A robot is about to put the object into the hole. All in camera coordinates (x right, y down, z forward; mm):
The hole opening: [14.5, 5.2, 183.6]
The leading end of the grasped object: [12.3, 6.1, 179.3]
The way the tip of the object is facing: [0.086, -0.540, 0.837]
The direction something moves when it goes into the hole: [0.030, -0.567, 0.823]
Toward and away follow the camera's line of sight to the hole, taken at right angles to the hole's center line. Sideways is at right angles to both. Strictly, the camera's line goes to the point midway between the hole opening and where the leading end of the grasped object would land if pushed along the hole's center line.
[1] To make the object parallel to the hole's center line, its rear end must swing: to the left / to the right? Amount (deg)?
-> 3 deg right
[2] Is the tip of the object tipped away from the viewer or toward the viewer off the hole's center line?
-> away
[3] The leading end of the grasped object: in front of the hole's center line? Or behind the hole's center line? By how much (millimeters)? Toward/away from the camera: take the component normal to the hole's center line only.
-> 2 mm in front
